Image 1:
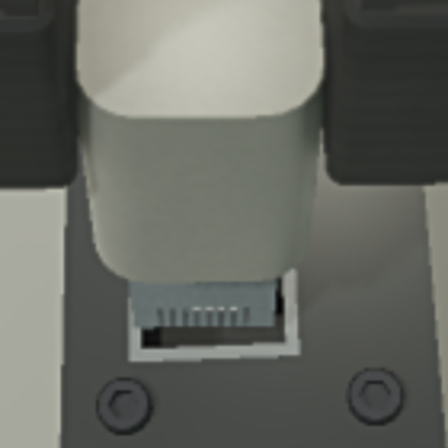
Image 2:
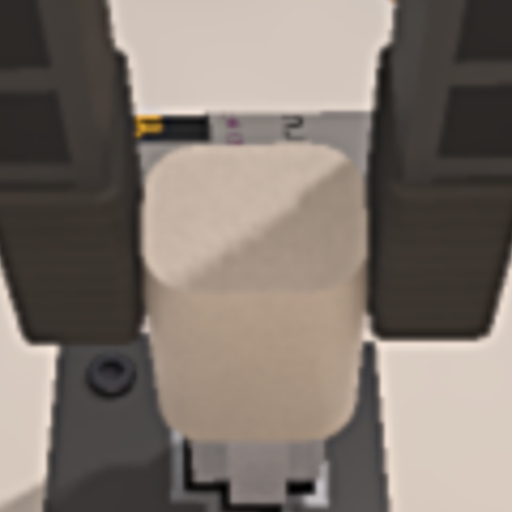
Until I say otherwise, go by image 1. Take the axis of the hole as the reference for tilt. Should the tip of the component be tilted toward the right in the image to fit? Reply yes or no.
yes
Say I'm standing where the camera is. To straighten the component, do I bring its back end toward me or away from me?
Toward
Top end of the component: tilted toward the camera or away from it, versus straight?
Away
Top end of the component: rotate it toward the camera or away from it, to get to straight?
Toward
